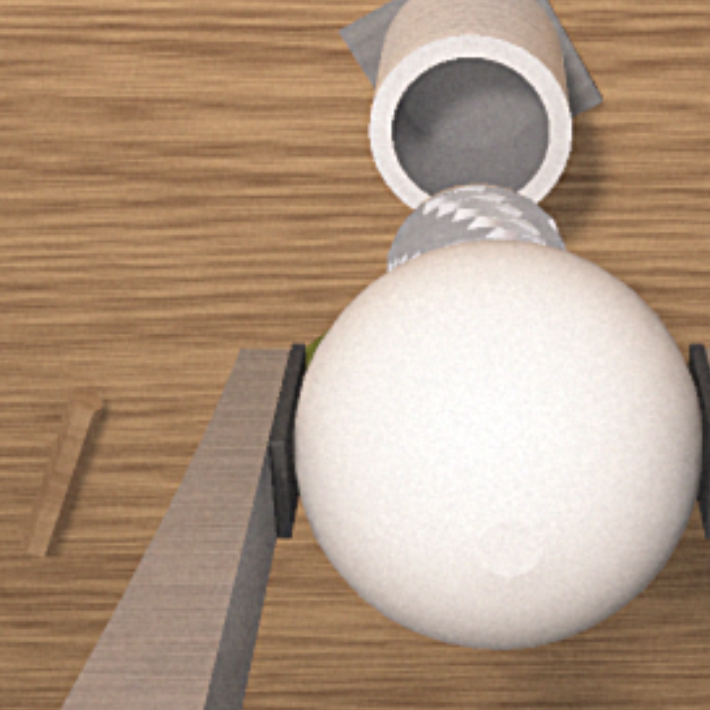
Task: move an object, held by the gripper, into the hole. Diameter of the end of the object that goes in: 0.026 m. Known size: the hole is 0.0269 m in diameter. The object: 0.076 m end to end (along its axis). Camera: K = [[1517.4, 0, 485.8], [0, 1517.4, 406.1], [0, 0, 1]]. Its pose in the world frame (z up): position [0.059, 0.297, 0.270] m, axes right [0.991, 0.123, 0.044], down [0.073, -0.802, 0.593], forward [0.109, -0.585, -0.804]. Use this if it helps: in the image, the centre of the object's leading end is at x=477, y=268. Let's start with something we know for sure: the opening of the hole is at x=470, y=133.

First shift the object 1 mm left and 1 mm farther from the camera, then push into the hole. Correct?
No. Swing the object's tail end 3° left and 6° farther from the camera, pivoting on its leading end. Then make that move, and slide it straight in.
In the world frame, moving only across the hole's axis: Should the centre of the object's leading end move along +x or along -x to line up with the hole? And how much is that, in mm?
-x, 1 mm
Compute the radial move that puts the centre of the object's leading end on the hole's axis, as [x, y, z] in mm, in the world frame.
[-1.3, -0.9, 0.0]
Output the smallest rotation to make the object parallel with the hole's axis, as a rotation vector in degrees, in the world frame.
[6, -2, 0]
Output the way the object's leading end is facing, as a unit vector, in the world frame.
[0.02, -0.18, -0.98]
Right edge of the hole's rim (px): x=549, y=135
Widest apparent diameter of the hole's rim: 158 px
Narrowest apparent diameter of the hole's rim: 149 px
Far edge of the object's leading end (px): x=476, y=345
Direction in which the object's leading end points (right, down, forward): [-0.05, -0.43, 0.90]
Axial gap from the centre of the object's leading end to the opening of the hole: 52 mm
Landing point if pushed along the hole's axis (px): x=478, y=130
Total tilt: 7°
